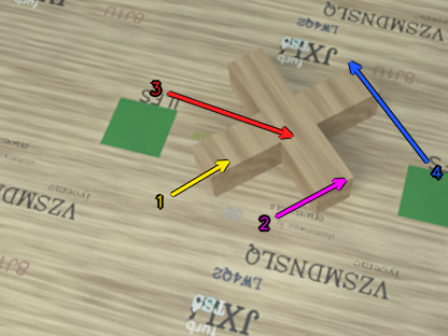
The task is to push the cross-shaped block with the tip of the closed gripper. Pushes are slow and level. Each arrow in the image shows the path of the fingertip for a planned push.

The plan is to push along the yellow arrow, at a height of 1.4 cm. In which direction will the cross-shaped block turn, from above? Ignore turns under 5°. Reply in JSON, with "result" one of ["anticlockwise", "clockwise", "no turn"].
{"result": "no turn"}
